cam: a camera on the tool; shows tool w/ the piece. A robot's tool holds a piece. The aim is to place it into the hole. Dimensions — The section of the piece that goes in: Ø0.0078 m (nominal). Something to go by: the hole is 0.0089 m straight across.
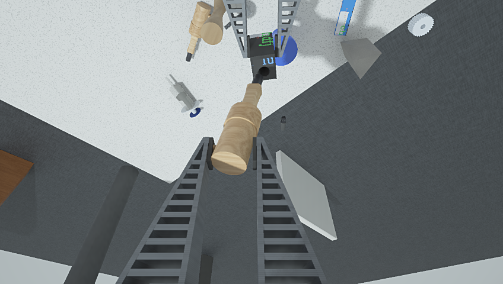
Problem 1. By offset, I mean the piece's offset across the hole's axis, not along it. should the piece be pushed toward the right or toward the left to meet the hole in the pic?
toward the right
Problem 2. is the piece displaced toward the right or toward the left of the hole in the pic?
toward the left
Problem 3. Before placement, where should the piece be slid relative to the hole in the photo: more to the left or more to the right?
It should be slid more to the right.
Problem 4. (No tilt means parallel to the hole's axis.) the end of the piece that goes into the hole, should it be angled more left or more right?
left
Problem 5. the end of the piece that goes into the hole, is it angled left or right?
right
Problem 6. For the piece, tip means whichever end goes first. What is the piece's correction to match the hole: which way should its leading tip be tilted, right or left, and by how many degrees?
Left, 12 degrees
